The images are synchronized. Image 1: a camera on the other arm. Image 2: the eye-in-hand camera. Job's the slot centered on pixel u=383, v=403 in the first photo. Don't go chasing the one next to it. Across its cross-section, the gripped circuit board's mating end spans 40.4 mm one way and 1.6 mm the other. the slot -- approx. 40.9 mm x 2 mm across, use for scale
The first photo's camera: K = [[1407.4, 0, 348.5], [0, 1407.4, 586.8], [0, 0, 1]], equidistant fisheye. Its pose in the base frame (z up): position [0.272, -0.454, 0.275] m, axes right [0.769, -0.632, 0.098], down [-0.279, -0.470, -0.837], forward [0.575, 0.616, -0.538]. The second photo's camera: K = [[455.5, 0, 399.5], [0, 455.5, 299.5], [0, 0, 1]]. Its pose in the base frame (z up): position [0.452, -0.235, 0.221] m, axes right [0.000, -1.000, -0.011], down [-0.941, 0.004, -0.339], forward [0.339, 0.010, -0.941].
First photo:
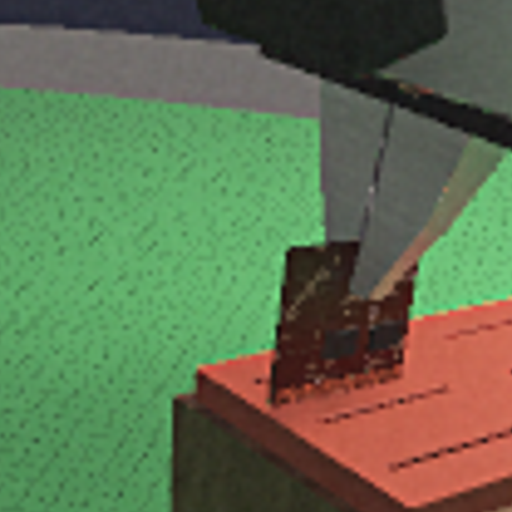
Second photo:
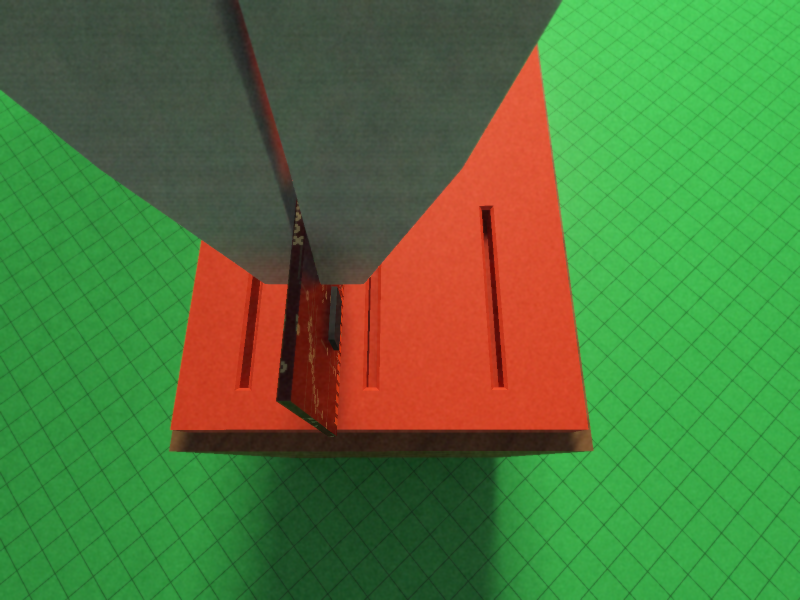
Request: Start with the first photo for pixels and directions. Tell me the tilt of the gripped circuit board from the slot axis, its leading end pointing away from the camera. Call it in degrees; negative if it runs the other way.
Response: -1
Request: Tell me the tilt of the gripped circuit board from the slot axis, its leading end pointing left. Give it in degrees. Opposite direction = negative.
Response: 2
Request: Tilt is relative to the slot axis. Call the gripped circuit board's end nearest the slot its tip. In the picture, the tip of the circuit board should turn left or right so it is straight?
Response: right
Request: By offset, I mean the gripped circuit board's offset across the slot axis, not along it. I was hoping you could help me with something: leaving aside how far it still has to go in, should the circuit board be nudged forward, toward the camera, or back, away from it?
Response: back
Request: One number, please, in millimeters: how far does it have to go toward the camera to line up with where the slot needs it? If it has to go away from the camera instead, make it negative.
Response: -1.7 mm
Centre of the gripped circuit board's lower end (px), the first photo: (335,391)
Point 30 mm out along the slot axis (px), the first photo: (397,289)
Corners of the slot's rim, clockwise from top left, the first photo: (315,419), (441,386), (447,389), (320,423)
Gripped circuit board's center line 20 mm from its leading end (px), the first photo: (346,315)
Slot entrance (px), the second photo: (373,291)
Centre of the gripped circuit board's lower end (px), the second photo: (338,332)
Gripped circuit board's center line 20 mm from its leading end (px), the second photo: (322,294)
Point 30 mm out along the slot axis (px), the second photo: (360,222)
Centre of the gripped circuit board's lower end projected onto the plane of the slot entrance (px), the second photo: (339,336)
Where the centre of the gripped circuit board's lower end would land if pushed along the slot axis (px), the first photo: (334,401)
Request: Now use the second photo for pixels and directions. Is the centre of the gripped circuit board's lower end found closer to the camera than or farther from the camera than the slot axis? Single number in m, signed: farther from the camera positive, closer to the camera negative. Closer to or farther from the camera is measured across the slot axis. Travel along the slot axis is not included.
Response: -0.0072
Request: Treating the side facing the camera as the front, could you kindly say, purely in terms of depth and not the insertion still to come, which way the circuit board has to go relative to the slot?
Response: Toward the back
